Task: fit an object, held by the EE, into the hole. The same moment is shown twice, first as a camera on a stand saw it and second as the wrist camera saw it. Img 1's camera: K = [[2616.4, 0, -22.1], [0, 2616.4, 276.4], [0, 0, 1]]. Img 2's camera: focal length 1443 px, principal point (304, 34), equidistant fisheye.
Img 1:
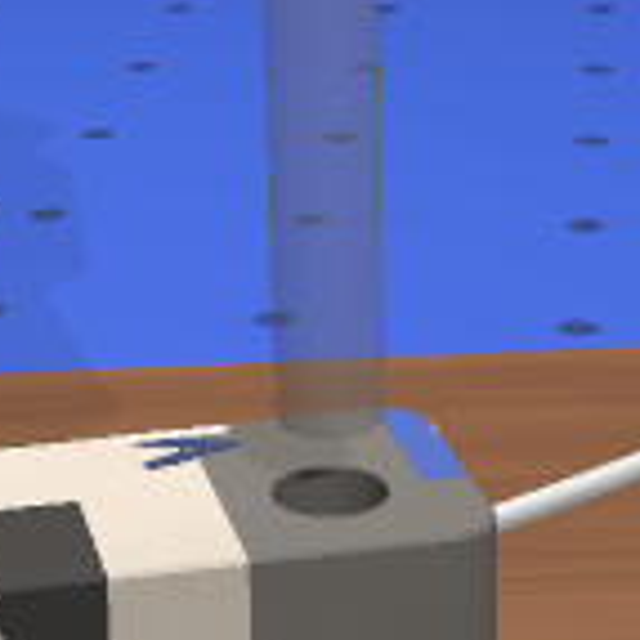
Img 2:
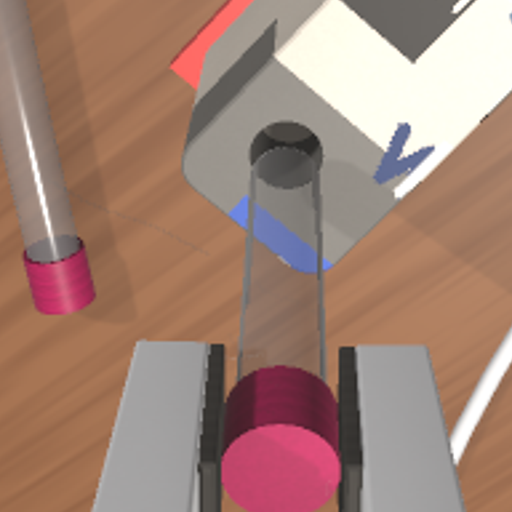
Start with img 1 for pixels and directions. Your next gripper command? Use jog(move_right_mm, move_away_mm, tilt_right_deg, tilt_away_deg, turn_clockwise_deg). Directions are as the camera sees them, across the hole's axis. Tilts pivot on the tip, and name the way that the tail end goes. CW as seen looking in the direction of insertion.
jog(-0.1, -0.2, 0, -1, 0)
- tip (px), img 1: (330, 420)
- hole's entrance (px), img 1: (329, 491)
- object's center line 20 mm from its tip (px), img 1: (325, 239)
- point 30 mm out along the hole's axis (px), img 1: (325, 224)
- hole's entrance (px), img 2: (286, 155)
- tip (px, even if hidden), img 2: (285, 176)
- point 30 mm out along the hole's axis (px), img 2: (281, 235)
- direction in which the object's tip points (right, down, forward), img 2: [0.00, -0.33, 0.94]
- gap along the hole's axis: 8.1 mm
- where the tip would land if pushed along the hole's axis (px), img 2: (286, 156)
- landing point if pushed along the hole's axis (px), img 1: (331, 490)
